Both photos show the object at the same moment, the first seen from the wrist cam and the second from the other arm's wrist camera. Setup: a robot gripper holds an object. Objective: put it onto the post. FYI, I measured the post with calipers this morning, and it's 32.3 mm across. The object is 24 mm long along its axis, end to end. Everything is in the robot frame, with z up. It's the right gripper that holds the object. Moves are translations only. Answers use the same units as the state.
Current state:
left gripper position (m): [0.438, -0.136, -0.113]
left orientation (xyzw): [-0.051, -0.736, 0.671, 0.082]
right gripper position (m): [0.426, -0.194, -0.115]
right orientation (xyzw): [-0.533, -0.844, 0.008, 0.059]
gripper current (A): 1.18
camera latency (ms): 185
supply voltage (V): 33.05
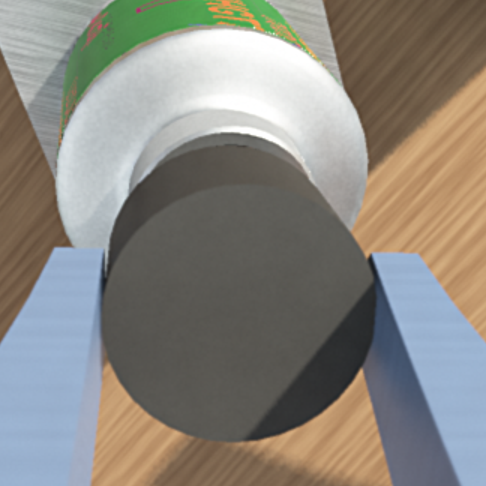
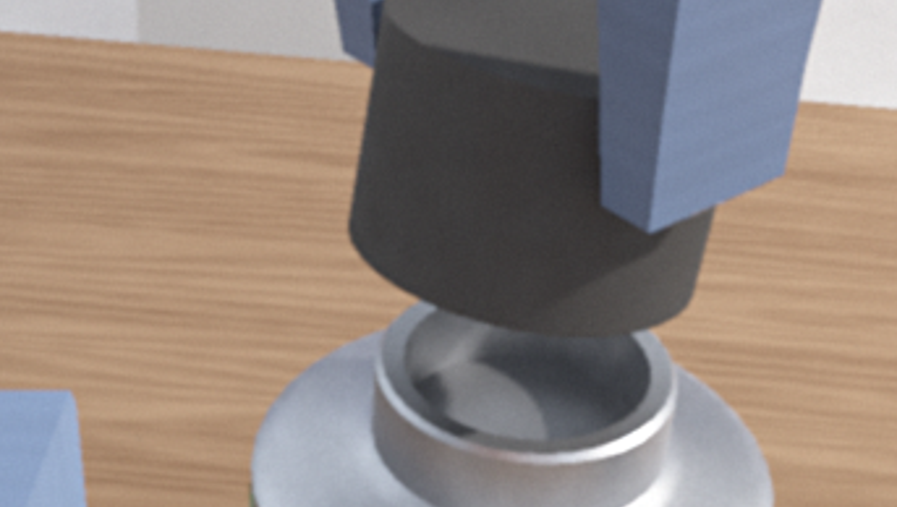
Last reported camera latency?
185 ms

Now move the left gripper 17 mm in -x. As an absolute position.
[0.421, -0.136, -0.113]

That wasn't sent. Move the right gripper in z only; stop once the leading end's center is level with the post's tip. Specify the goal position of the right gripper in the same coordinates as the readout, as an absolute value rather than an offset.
[0.426, -0.194, -0.128]
